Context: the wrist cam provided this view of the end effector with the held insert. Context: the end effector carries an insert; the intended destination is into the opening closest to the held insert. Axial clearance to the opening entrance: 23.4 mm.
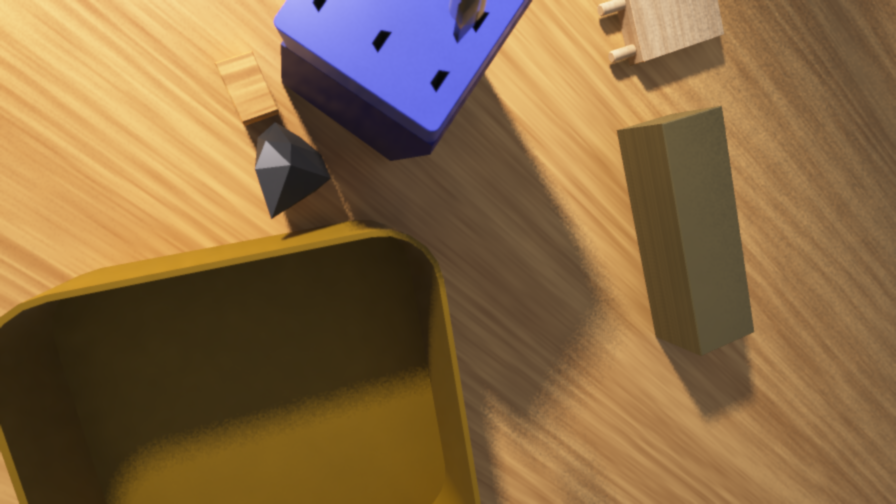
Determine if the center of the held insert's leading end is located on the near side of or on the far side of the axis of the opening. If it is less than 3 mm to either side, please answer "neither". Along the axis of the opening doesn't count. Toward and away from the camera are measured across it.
far side

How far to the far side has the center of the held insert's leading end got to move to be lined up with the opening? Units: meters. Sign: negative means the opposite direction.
-0.0062

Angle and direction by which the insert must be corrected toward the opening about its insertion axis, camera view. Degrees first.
7° counterclockwise

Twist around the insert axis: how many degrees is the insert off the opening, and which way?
7°, clockwise

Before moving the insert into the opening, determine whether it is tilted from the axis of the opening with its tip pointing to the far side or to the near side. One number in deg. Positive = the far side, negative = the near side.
0

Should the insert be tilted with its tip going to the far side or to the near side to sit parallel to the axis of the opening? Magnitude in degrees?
0 deg

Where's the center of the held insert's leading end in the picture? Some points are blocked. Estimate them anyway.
[461, 32]

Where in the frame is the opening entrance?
[438, 79]

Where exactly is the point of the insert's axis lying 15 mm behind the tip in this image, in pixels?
[467, 5]

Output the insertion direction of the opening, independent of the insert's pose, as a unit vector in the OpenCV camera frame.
[-0.09, 0.01, 1.00]

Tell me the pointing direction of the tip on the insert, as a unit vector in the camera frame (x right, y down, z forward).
[-0.07, 0.02, 1.00]

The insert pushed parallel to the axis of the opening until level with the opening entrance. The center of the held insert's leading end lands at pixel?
[453, 63]

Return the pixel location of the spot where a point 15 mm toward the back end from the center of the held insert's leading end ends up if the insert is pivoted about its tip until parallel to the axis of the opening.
[468, 5]

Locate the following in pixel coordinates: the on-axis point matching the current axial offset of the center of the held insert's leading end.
[444, 50]

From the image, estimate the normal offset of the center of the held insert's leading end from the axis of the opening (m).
0.0071 m
